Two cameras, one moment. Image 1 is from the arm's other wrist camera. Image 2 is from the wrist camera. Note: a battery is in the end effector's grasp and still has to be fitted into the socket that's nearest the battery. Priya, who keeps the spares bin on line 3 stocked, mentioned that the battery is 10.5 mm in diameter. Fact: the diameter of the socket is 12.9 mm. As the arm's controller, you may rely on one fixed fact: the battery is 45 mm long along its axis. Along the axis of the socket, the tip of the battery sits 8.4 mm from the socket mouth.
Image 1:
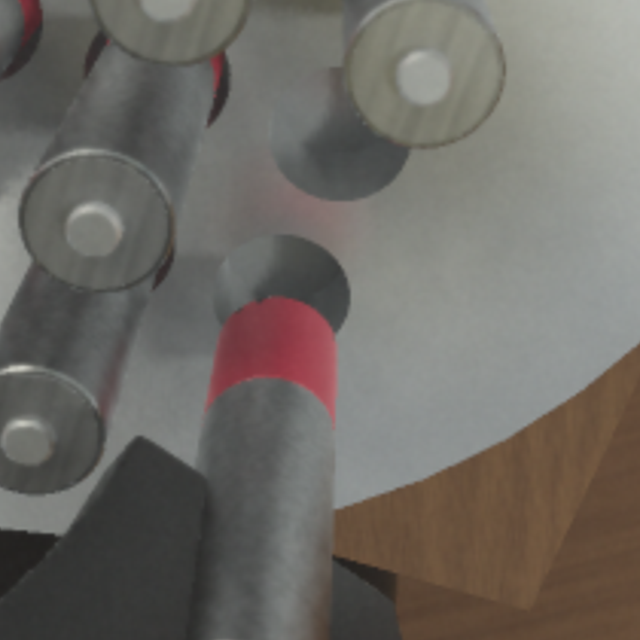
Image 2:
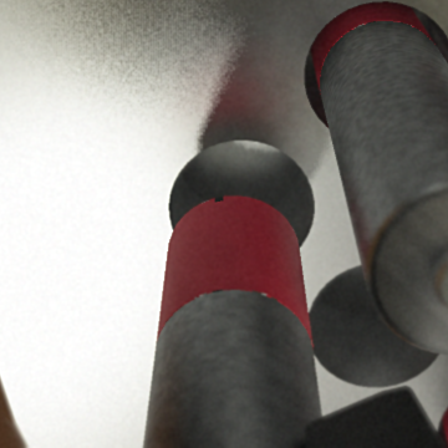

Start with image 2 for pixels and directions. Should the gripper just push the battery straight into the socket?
Yes. It's lined up and straight, so push it straight in.
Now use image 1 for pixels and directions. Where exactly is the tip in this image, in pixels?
(277, 349)
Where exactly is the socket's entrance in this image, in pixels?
(281, 297)
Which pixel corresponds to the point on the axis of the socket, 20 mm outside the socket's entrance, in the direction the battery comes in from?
(270, 412)
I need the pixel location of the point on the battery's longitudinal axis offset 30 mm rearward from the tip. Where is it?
(254, 567)
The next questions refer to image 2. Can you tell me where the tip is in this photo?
(233, 254)
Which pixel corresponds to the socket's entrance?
(241, 208)
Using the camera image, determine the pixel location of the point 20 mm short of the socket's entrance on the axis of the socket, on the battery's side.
(243, 345)
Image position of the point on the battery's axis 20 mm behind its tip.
(234, 424)
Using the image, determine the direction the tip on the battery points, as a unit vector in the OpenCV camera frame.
[-0.01, -0.26, 0.97]
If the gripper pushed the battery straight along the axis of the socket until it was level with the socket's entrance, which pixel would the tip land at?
(233, 205)
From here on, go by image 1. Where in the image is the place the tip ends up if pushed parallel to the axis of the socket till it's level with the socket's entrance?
(281, 304)
